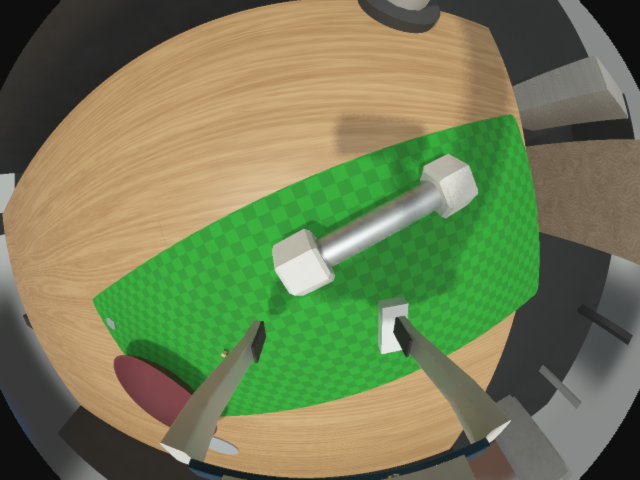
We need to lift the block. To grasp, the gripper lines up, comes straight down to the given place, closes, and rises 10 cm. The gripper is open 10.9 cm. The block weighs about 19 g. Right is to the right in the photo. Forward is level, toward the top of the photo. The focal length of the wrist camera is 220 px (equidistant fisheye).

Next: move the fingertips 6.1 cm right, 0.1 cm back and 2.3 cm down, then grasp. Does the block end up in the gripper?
Yes.

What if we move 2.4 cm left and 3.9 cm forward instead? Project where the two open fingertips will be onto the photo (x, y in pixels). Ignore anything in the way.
[231, 286] and [371, 285]

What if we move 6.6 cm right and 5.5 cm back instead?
[340, 374] and [441, 359]

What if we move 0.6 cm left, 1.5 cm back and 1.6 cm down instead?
[264, 332] and [380, 329]
